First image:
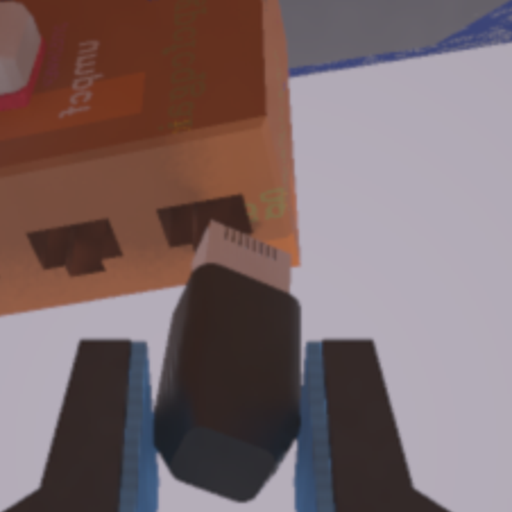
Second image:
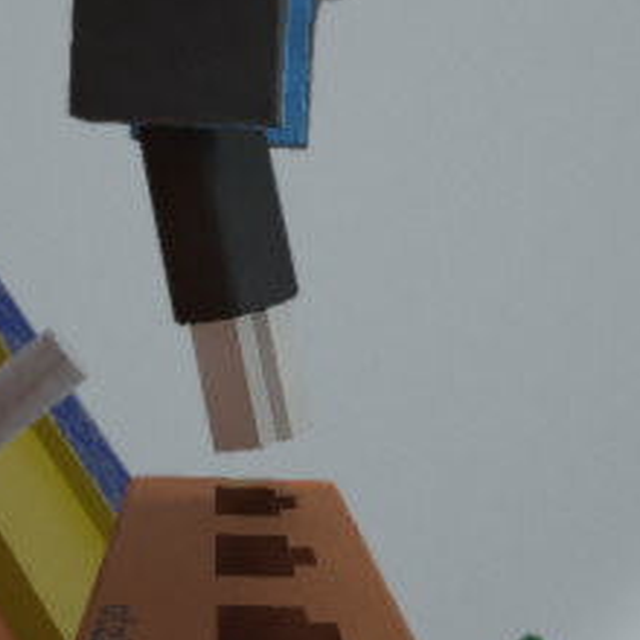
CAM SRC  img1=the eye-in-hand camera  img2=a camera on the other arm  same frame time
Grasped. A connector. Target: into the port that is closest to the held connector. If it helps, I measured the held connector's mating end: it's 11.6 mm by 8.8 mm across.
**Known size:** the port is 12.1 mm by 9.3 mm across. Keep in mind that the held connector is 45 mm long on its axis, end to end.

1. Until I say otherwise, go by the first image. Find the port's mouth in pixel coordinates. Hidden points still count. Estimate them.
[205, 221]
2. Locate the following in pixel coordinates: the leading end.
[241, 256]
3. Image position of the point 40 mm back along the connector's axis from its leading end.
[224, 435]
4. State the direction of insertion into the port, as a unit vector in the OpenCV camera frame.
[0.00, -0.79, 0.61]
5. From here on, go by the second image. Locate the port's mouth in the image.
[246, 500]
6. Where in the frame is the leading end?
[264, 436]
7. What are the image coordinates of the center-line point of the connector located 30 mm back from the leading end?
[214, 188]
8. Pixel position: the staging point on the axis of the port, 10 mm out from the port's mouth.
[251, 409]
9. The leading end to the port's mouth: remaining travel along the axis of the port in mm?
6.1 mm
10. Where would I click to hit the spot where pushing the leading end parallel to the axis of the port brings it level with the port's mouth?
[262, 490]
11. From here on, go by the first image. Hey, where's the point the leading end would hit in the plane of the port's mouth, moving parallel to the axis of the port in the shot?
[240, 226]
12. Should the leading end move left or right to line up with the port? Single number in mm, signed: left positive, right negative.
5.0
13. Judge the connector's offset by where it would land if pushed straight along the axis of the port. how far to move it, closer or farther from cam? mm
closer, 0.9 mm
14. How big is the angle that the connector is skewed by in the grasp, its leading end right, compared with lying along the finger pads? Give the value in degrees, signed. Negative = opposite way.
3
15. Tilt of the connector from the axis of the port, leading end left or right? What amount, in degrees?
right, 3°
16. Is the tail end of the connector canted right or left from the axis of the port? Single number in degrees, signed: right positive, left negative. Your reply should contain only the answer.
-3
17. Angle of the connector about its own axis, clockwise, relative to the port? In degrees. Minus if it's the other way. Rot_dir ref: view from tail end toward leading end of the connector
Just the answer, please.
36
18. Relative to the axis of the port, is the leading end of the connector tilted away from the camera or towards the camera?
away
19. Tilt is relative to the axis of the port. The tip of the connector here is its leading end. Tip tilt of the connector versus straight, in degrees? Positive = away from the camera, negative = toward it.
+14°
